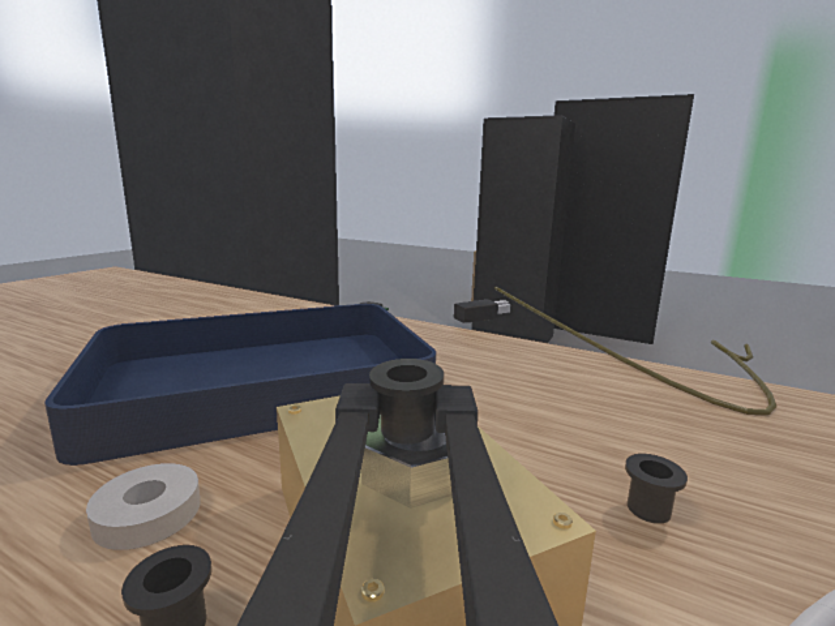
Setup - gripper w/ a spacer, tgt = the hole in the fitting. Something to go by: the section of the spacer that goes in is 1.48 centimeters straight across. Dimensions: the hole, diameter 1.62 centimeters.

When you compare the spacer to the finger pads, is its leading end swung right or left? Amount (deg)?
Right, 2 degrees
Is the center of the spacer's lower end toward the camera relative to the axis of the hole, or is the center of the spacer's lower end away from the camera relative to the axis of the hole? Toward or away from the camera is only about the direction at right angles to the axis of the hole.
Toward
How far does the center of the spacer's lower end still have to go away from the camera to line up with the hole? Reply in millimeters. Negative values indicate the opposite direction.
1
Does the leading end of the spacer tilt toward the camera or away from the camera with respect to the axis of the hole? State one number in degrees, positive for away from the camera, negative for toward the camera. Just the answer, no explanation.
1
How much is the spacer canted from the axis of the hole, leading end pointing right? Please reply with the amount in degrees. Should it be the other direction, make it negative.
2
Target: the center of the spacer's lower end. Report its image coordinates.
[407, 429]
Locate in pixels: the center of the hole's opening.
[417, 431]
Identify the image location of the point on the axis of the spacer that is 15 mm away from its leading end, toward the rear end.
[407, 379]
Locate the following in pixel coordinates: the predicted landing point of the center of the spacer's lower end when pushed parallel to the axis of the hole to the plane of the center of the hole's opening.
[407, 434]
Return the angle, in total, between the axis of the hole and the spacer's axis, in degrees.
2 degrees
